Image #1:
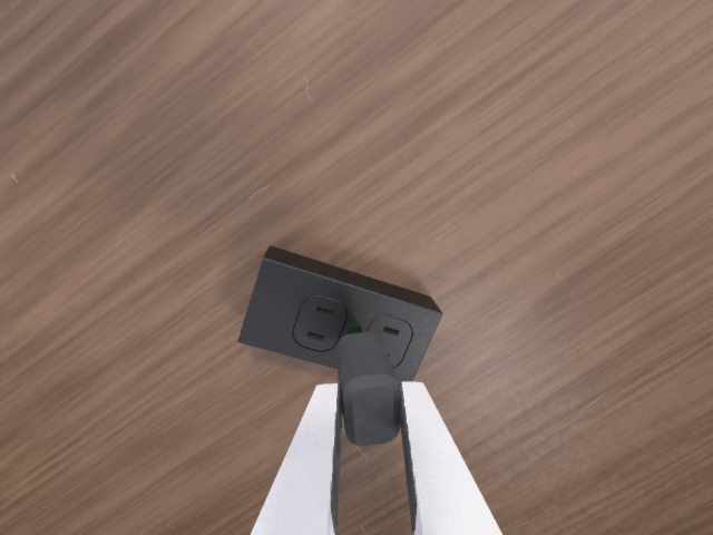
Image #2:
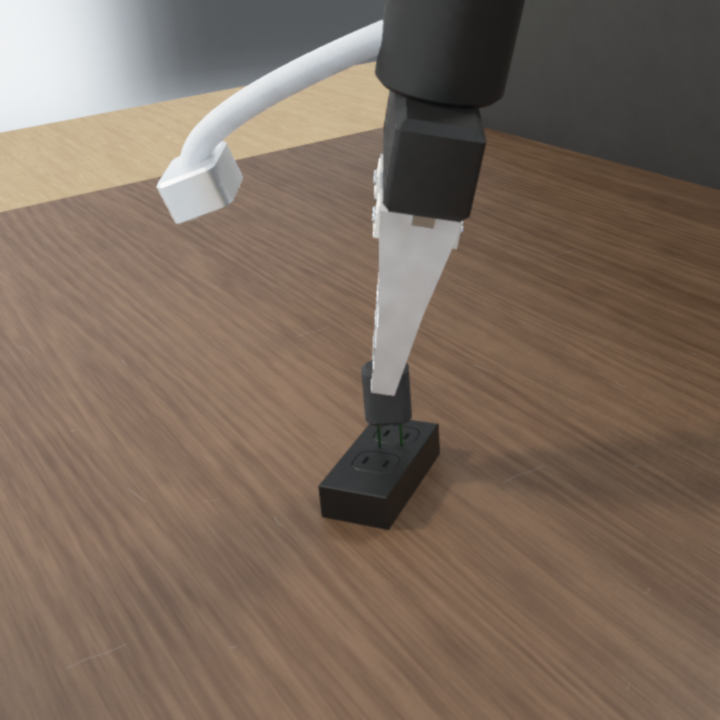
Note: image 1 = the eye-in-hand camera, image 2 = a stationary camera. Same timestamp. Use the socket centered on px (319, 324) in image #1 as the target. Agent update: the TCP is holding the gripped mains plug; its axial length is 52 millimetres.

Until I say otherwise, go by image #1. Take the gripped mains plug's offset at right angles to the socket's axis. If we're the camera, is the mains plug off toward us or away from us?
away from us

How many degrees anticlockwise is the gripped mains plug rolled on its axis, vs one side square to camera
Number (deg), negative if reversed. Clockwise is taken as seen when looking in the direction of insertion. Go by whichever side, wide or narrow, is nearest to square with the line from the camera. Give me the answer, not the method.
-10

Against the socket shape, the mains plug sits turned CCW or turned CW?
CCW

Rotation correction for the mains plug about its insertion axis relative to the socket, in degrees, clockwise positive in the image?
+23

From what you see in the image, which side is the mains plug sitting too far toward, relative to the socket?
The right

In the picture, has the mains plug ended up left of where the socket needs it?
No

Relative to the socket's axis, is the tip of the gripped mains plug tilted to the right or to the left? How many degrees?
Left, 3 degrees

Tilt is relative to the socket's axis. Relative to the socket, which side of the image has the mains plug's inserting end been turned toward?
Left

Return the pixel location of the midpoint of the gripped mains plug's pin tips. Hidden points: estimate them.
[354, 340]

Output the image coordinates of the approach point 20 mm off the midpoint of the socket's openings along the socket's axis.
[319, 346]

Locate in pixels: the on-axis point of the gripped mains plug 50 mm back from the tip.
[372, 412]

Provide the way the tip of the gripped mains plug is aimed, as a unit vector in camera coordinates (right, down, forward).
[-0.12, -0.29, 0.95]

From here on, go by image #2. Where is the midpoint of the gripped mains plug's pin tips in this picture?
[390, 445]

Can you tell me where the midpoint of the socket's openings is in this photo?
[375, 461]

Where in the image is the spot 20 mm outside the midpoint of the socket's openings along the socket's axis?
[373, 431]

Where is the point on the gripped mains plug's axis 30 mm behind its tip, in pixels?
[387, 399]

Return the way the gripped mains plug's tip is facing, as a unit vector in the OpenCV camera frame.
[0.08, 0.91, 0.40]

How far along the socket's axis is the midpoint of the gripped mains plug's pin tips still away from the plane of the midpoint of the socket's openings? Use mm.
1.4 mm

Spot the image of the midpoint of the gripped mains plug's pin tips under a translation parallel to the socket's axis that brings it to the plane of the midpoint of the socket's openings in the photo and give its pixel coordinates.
[390, 447]

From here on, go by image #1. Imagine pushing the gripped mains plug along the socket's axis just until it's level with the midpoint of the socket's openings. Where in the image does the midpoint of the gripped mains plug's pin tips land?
[354, 338]
